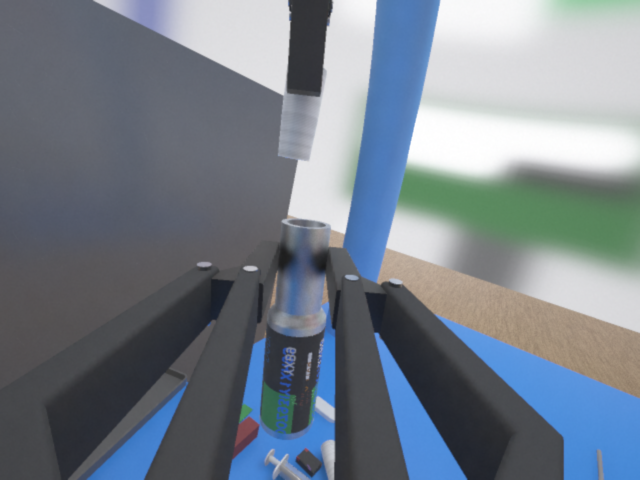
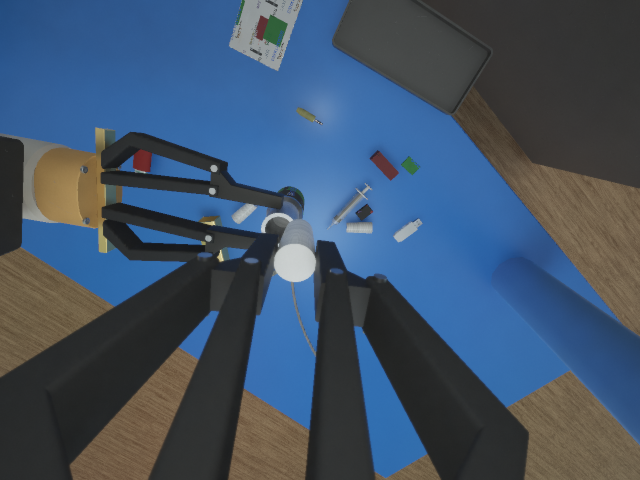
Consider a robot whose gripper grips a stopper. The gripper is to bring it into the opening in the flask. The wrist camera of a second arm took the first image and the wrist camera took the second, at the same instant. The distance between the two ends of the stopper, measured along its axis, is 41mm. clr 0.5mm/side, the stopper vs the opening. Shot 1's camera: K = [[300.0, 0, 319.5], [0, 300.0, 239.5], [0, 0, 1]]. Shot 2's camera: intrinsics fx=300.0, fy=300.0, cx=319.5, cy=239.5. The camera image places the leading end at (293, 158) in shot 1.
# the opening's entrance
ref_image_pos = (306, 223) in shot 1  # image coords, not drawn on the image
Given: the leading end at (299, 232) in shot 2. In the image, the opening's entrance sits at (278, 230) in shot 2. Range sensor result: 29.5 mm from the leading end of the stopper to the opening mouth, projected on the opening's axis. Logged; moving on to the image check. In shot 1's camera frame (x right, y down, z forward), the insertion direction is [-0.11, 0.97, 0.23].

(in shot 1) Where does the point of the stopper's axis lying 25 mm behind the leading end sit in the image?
(301, 105)
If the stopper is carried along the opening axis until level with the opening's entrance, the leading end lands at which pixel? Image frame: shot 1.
(288, 216)
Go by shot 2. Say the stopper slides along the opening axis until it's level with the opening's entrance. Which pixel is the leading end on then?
(300, 219)
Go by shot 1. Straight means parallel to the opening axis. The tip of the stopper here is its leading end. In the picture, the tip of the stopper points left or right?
left
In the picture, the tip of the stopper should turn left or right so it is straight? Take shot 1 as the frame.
right
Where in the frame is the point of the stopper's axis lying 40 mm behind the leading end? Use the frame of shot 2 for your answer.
(295, 261)
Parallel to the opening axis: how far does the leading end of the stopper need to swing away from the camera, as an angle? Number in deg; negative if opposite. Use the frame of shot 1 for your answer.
0
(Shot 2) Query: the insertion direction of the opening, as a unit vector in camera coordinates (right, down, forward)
[-0.03, -0.30, 0.95]
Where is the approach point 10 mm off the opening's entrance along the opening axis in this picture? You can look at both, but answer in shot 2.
(277, 234)
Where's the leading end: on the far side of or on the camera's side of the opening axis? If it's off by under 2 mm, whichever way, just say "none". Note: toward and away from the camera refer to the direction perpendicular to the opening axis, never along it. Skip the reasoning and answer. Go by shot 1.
Far side
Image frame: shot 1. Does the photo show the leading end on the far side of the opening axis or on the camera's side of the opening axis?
Far side
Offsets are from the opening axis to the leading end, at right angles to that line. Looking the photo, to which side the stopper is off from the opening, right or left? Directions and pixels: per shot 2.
Right
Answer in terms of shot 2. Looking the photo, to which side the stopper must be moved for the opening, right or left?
Left
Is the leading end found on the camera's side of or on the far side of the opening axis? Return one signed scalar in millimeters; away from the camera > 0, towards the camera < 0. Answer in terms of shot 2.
-10.8
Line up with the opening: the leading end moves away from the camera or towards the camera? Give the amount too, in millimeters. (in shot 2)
Away, 10.8 mm
